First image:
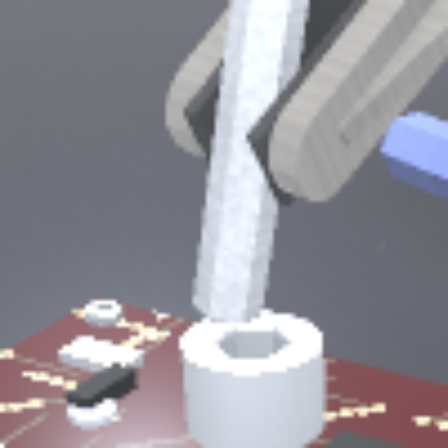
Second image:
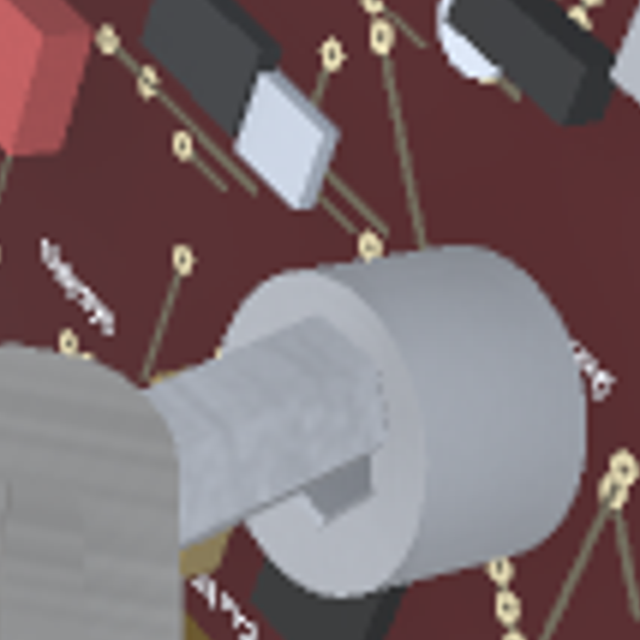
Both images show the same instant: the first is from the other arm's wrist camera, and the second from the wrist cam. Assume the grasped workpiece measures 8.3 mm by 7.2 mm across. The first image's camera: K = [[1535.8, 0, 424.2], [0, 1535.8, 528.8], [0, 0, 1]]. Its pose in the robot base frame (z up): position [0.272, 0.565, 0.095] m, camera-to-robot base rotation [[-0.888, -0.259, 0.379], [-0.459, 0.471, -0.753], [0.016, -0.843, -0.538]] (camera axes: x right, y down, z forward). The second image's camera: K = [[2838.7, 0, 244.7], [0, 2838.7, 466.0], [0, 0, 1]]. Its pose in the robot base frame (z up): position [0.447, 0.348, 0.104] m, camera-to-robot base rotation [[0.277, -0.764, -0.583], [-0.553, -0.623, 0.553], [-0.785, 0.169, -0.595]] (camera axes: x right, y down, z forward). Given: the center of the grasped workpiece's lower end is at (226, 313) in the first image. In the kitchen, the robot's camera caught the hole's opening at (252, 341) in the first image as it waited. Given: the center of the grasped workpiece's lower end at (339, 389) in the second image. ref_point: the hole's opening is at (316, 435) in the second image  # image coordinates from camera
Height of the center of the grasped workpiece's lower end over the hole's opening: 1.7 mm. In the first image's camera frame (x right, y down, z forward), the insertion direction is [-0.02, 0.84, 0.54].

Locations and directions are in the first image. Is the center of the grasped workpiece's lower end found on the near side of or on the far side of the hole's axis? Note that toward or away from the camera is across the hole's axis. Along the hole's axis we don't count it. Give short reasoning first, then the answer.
The first image: tip at (226, 313), hole at (252, 341)
The second image: tip at (339, 389), hole at (316, 435)
Let g be the gap along the axis, d the offset away from the first image's camera, and s the offset to the right in the first image
s ≈ -2.9 mm
In the first image it looks 3.4 mm out along the axis: 0.9 g + 0.43 d = 3.4
In the second image it looks -1.6 mm out along the axis: 0.79 g - 0.6 d + 0.12 s = -1.6
Solving: g = 1.7 mm, d = 4.3 mm
=> far side
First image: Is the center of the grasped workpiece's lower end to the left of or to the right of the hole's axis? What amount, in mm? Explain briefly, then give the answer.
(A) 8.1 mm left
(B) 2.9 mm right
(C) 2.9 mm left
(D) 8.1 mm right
Tip at (226, 313), hole at (252, 341)
Gap along the axis ≈ 1.7 mm
Pushed straight in, it lands at (227, 327)
Its miss has a component of 24.3 px left
Scale that way ≈ 8.39 px/mm
Offset = 24.3 / 8.39 = 2.9 mm
=> C
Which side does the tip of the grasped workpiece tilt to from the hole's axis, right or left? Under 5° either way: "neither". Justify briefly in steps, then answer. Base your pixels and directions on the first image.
Tip at (226, 313)
30 mm back along its center line: (261, 63)
If it were straight, that would be at (212, 63)
The difference has a component of 49.1 px right
At about 9.11 px/mm, that's 49.1 / 9.11 = 5.4 mm
Its tail end leans asin(5.4 / 30) = 10° that way, so its tip points left
=> left
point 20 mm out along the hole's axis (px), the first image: (244, 179)
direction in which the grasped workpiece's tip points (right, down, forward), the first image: [-0.19, 0.86, 0.48]
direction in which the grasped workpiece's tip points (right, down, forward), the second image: [0.73, -0.35, 0.59]
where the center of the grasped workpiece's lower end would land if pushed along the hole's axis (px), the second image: (366, 384)
